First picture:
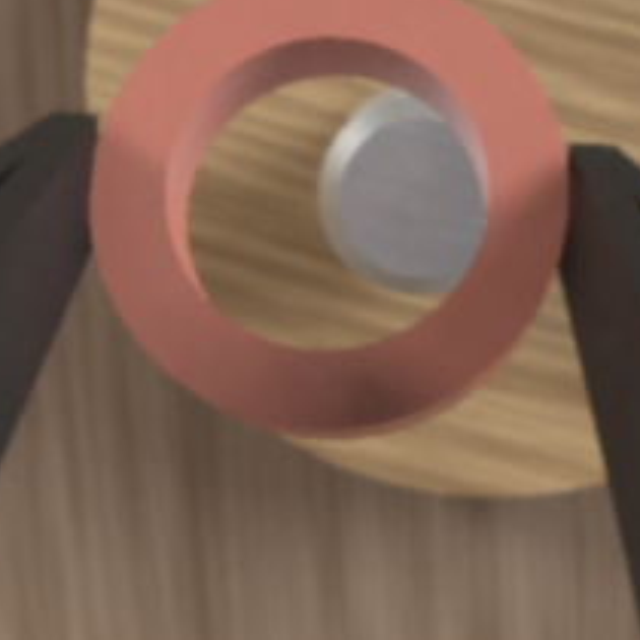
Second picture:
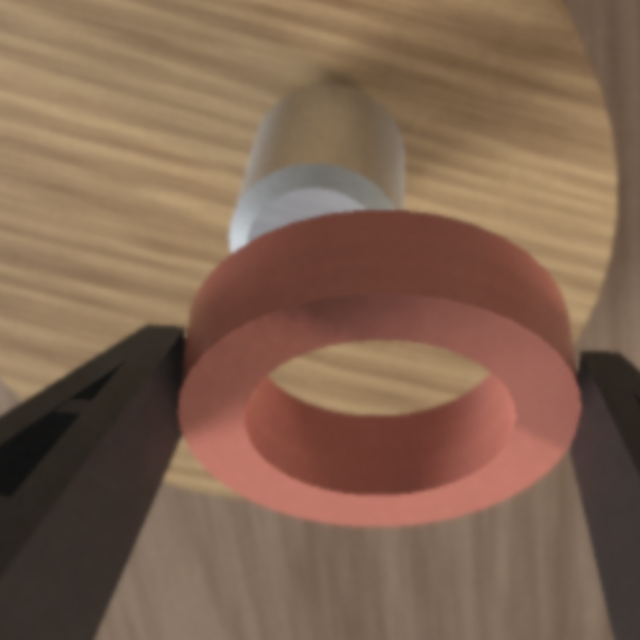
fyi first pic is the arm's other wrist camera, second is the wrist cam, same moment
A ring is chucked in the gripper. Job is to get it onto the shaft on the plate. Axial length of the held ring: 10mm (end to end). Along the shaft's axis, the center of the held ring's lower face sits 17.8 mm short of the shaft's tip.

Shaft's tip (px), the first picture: (420, 198)
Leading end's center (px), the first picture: (334, 218)
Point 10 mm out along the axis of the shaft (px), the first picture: (421, 211)
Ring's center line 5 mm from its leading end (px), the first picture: (330, 204)
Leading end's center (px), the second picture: (378, 341)
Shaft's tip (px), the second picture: (315, 252)
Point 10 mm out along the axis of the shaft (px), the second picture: (309, 297)
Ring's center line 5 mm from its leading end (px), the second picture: (379, 383)
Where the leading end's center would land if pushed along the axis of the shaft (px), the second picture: (381, 254)
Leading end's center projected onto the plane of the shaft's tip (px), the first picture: (343, 194)
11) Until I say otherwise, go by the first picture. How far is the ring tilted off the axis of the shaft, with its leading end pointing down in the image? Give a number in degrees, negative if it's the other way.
20
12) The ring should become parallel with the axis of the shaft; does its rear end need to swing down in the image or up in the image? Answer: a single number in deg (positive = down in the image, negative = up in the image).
20
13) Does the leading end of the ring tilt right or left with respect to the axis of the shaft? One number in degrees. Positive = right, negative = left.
1
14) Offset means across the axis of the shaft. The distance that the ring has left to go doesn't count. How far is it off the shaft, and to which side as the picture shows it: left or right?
7.0 mm to the left
